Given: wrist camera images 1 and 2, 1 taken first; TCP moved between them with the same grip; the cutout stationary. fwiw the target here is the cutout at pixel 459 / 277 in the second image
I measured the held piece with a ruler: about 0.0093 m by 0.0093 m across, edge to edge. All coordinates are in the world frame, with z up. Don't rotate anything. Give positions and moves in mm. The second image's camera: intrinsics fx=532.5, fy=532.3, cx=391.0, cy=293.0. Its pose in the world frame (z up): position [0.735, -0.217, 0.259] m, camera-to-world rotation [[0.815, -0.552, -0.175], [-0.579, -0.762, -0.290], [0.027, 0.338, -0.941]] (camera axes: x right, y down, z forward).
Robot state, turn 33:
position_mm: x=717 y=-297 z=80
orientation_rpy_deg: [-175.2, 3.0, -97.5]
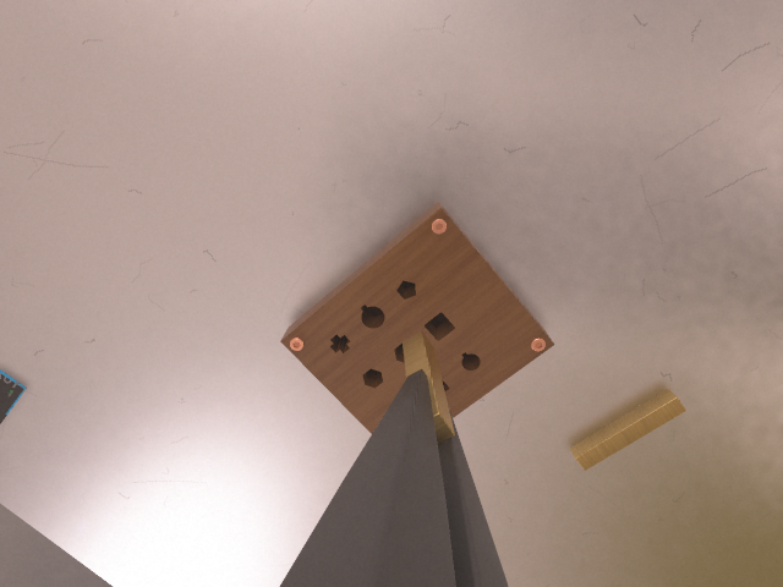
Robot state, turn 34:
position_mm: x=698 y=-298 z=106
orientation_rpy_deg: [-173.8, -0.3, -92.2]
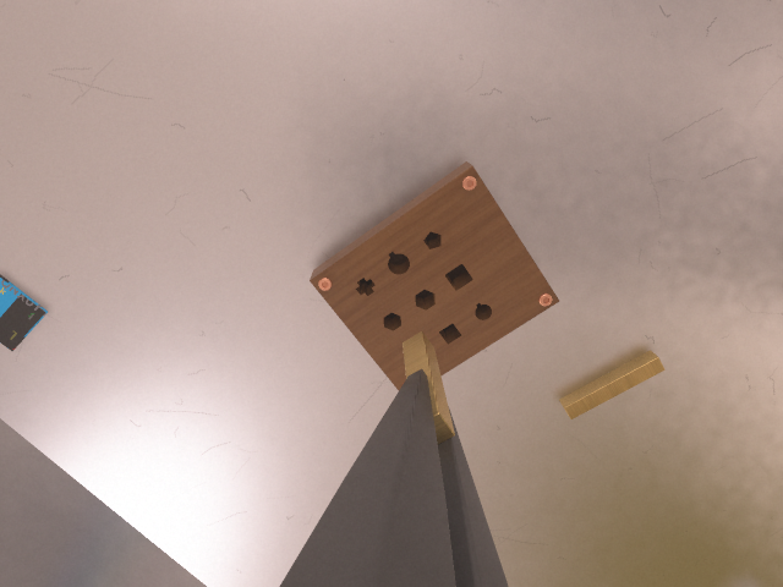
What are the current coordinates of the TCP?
x=698 y=-298 z=106
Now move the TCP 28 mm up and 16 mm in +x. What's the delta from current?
x=16 y=0 z=28
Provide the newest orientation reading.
[-173.8, -0.3, -92.2]
